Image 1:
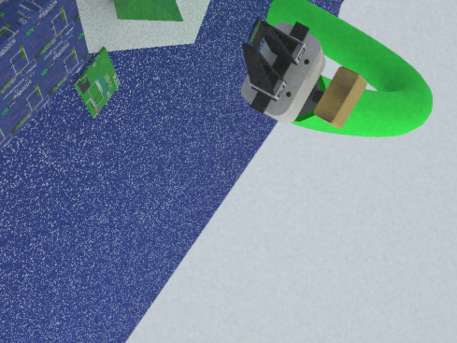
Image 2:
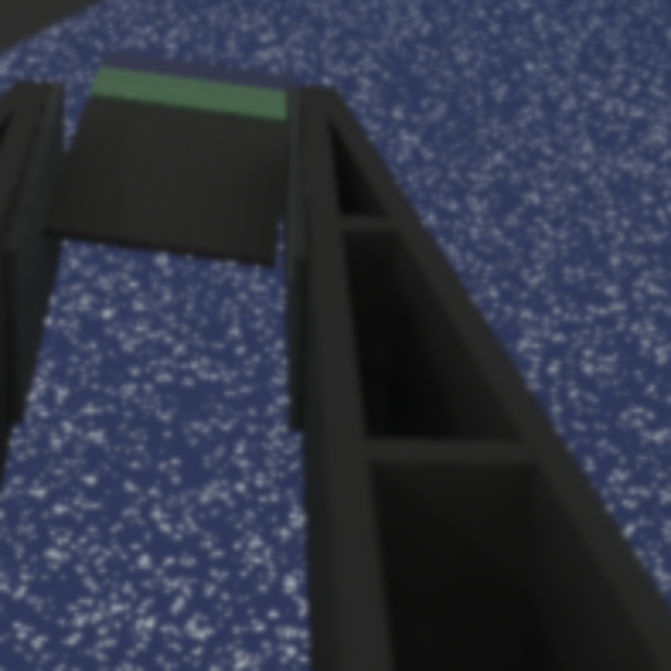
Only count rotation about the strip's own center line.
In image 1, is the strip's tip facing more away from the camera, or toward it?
Toward
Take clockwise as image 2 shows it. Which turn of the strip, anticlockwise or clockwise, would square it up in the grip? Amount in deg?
6 deg anticlockwise
